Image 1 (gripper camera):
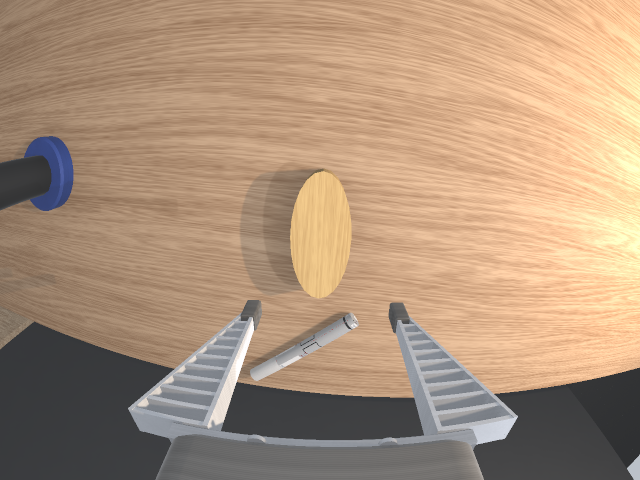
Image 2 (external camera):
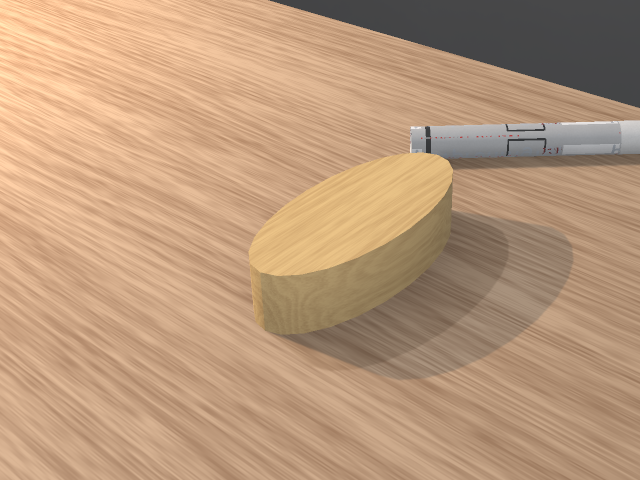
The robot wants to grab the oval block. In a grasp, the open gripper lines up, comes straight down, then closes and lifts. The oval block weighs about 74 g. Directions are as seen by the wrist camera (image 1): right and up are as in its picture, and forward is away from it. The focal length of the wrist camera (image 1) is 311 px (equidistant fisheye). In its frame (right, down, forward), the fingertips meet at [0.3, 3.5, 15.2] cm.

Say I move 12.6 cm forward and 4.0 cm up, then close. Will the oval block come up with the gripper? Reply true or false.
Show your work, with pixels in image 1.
Open fingertips: [287, 233] and [358, 235]
Their height above the table: 1.3 cm
Way in: clear.
The fingers overlap it by 1.4 cm from their tips.
Width at the pads: 5.2 cm
Once gripped, the pads press on it head-on.
Weight: about 74 g
Center of mass: [321, 234], 0.1 cm horizontally from the middle of where it's gripped
The pads can hold that.
Answer: true
